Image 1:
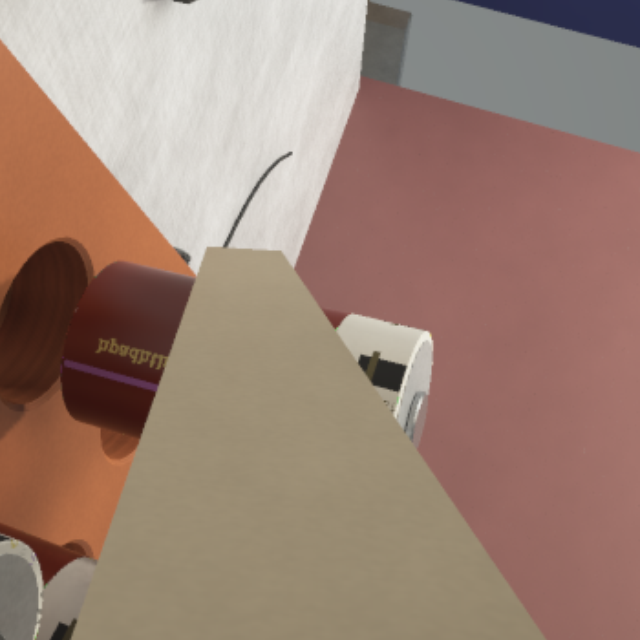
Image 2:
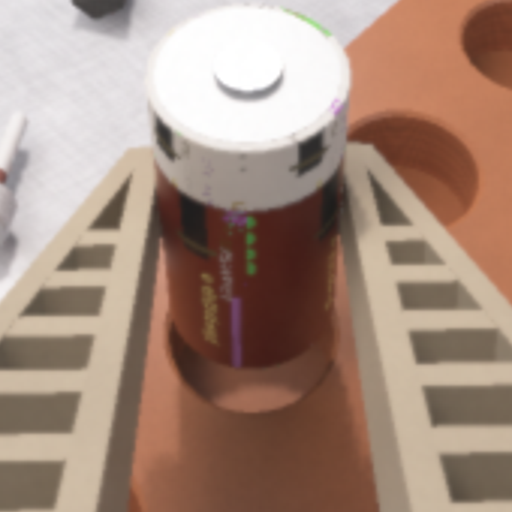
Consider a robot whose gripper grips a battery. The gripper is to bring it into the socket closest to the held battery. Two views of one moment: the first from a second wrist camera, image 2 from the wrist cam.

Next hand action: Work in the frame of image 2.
It's lined up and straight, so push it straight in.
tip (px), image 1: (103, 340)
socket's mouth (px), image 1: (47, 324)
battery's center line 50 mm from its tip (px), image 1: (411, 421)
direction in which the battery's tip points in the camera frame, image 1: [-0.92, -0.18, 0.34]
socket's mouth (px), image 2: (251, 330)
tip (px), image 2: (252, 294)
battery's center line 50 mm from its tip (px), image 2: (248, 71)
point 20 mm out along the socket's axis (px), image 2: (252, 261)
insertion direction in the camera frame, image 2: [-0.01, 0.72, 0.69]
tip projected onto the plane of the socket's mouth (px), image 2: (252, 329)
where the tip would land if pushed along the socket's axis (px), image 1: (47, 323)
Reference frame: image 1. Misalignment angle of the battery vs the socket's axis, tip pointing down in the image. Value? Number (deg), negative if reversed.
2
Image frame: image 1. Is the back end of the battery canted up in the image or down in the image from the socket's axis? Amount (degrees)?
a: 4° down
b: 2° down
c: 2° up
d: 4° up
c
